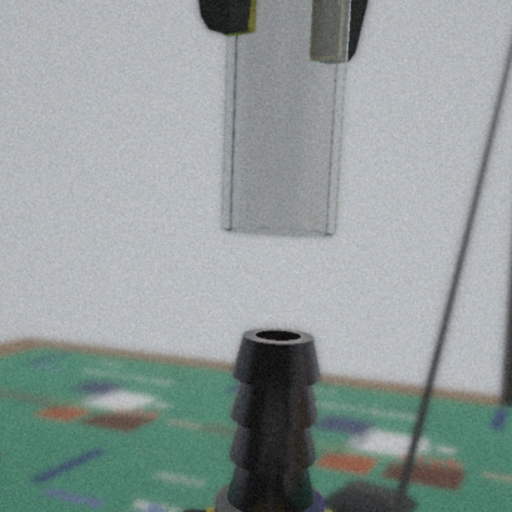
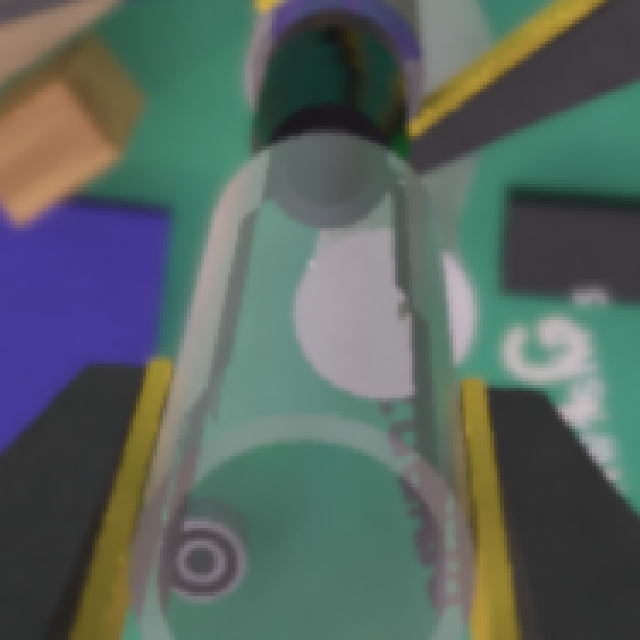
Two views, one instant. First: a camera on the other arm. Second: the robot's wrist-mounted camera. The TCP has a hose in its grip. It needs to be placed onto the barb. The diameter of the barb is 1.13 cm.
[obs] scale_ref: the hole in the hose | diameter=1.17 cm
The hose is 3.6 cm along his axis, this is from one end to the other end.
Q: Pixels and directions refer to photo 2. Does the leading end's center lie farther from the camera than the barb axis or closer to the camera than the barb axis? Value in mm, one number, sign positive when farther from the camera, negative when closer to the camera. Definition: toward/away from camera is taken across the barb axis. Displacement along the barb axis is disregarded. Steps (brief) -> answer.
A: Photo 2: leading end at [326, 243], barb at [328, 166]
Photo 1: leading end at [278, 232], barb at [278, 335]
Let g be the gap along the axis, d the offset away from photo 2's camera, and s the offset to the right in photo 2
s ≈ 0.3 mm
In photo 2 it looks 4.5 mm out along the axis: 0.32 g + 0.95 d = 4.5
In photo 1 it looks 12.3 mm out along the axis: 0.97 g + 0.15 d - 0.17 s = 12.3
Solving: g = 12.7 mm, d = 0.5 mm
=> 0.5

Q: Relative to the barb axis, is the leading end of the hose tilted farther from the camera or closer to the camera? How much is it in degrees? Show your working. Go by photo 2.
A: If it were straight, the hose would be seen about 21° from end-on
It's seen about 21° from end-on
Its tail end leans 21 - 21 = 0°
=> 0°

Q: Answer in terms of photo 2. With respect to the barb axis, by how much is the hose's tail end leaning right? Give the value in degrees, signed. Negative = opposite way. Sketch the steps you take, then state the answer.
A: Leading end at [326, 243]
30 mm back along its center line: [308, 498]
If it were straight, that would be at [308, 498]
The difference has a component of 0.0 px left
At about 23.06 px/mm, that's 0.0 / 23.06 = 0.0 mm
Its tail end leans asin(0.0 / 30) = 0° that way
=> 0

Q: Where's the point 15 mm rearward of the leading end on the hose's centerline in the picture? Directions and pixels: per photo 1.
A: [284, 101]

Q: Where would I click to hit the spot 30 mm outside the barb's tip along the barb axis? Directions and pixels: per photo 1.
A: [290, 79]

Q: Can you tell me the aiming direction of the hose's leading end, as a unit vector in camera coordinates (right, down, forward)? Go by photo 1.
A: [-0.05, 0.98, 0.19]

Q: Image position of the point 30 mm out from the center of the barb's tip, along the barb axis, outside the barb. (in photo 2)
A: [313, 360]

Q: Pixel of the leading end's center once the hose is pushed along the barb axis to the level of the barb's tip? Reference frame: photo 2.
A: [331, 174]

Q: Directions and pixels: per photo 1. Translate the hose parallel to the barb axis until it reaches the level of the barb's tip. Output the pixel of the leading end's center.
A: [273, 334]
